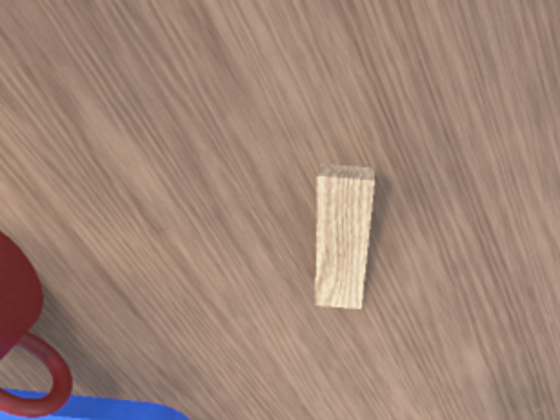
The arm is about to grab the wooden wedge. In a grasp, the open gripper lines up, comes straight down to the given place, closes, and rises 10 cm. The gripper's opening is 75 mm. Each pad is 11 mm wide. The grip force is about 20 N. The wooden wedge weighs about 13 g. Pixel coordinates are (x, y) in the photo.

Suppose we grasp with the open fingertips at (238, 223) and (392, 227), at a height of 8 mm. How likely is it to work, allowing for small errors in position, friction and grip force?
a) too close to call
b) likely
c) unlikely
b
